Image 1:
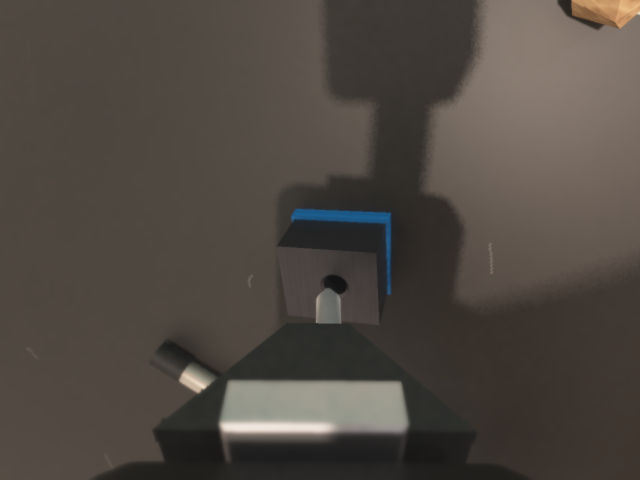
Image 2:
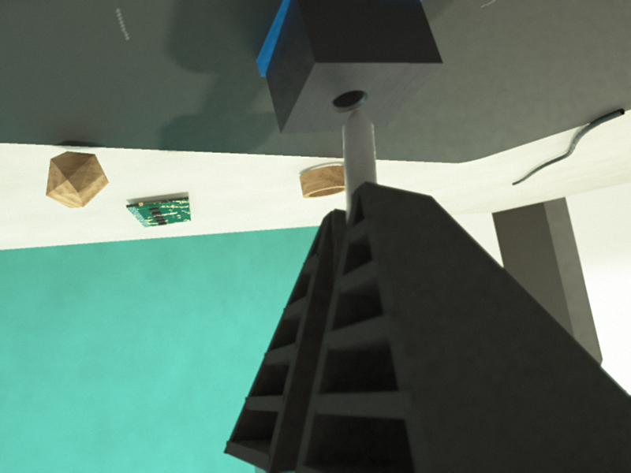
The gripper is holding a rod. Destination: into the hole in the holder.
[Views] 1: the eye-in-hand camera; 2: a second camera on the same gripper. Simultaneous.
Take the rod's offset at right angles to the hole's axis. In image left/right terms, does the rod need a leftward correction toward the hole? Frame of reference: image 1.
No

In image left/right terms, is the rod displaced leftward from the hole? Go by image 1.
Yes

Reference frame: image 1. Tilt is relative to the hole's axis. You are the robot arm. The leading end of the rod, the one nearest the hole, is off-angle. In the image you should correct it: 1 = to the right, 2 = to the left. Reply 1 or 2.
1

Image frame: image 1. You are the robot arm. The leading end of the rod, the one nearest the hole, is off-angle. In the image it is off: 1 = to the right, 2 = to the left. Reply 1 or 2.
2

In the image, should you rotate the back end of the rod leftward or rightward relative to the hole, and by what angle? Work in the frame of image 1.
Leftward, 15°
